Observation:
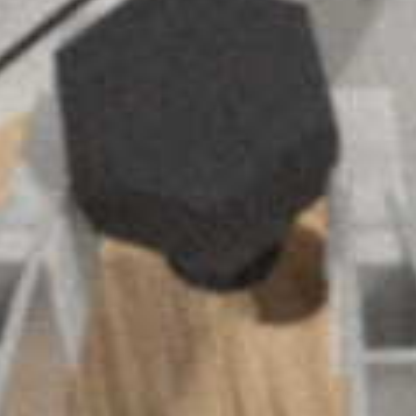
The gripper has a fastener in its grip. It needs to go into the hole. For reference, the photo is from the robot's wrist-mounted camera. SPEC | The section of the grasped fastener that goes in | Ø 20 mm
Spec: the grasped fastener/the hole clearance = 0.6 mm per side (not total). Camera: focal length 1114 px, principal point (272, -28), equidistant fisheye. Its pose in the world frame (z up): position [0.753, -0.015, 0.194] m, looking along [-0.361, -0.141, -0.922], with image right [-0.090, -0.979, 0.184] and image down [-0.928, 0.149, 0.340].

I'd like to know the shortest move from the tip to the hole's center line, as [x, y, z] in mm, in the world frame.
[1.1, -10.0, -1.6]
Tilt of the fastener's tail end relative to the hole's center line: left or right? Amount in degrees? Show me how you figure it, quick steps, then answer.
Tip at (223, 237)
50 mm back along its center line: (192, 97)
If it were straight, that would be at (218, 77)
The difference has a component of 24.4 px left
At about 8.53 px/mm, that's 24.4 / 8.53 = 2.9 mm
Its tail end leans asin(2.9 / 50) = 3° that way, so its tip points right
=> left, 3 deg
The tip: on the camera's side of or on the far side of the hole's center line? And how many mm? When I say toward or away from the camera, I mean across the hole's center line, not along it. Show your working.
Tip at (223, 237), hole at (278, 266)
Gap along the axis ≈ 23.3 mm
Pushed straight in, it lands at (224, 286)
Its miss has a component of 21.6 px towards the camera
Scale that way ≈ 5.27 px/mm
Offset = 21.6 / 5.27 = 4.1 mm
=> camera's side, 4.1 mm
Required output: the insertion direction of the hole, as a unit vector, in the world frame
[-0.83, 0.00, -0.56]
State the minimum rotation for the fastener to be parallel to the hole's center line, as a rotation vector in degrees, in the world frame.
[2, 2, -3]
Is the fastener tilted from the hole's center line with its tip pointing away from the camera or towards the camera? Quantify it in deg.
away, 3 deg
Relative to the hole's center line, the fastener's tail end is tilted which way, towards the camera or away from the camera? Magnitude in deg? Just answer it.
towards, 3 deg
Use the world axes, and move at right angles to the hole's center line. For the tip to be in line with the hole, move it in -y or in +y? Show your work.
Move right ≈ 9.3 mm, along [-0.12, -0.97, 0.19]
Move away from the camera ≈ 4.1 mm, along [0.54, -0.22, -0.81]
y: 9.3 × -0.97 + 4.1 × -0.22 = -9.9 mm
=> -y
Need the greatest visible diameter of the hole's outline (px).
119 px
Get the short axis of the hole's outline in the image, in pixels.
110 px
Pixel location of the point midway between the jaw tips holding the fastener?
(214, 146)
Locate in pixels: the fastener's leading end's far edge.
(225, 184)
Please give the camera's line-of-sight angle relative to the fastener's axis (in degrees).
19 deg
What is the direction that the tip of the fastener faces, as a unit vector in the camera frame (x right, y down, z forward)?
[0.03, 0.54, 0.84]
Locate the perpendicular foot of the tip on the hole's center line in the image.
(282, 215)
